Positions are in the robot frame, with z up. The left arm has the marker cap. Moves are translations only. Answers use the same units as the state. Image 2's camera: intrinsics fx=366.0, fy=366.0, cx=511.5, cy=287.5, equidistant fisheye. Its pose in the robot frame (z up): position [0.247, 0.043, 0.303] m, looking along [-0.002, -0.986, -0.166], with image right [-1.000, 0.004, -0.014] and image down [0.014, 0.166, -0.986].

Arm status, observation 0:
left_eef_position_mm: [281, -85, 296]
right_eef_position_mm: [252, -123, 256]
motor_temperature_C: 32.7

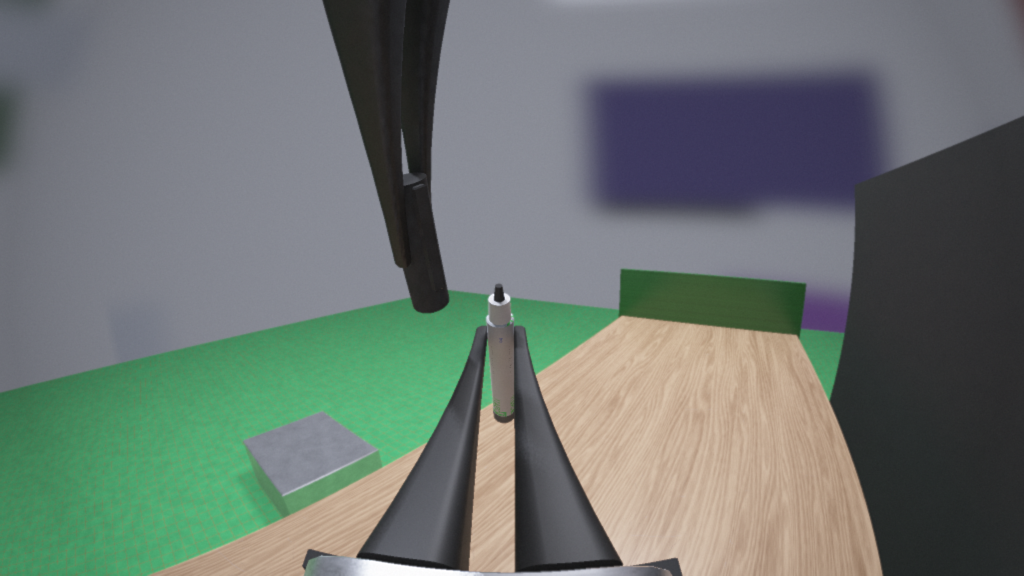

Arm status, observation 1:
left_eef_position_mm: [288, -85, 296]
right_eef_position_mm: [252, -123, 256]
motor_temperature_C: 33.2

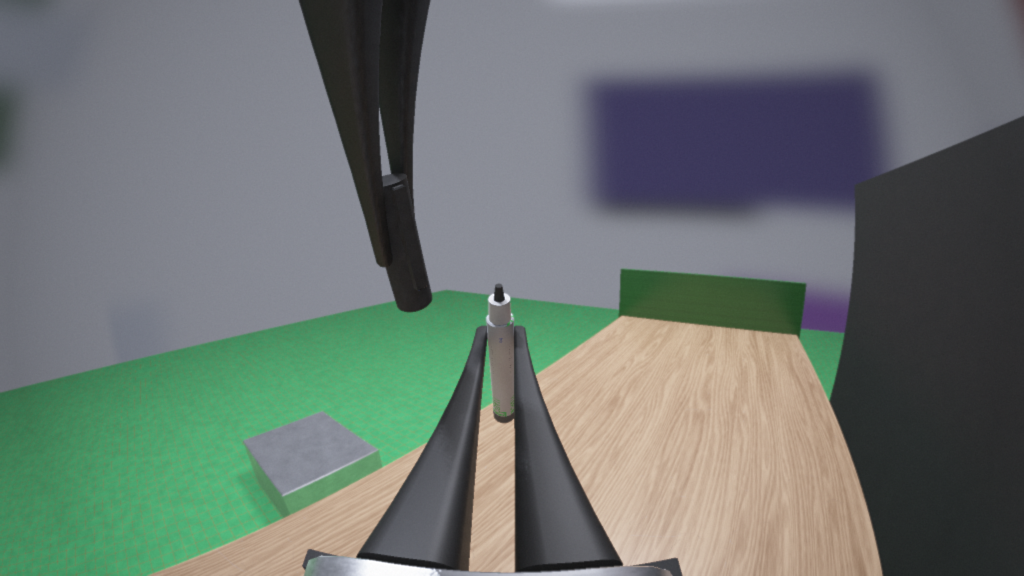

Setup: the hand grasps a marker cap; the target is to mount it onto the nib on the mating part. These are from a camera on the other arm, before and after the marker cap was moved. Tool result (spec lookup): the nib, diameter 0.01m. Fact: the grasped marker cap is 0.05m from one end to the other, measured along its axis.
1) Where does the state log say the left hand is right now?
[288, -85, 296]
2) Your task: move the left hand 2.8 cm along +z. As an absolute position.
[288, -85, 324]
